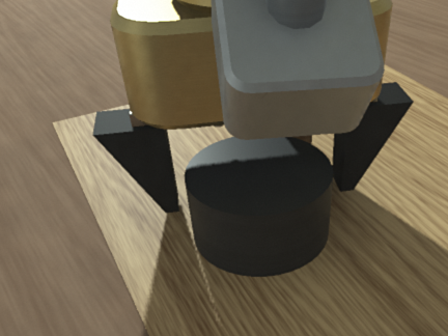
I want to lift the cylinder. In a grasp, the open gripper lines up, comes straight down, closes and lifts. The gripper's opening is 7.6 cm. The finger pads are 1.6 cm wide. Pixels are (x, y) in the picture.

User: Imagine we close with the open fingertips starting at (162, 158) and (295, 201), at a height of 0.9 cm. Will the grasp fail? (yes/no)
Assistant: yes
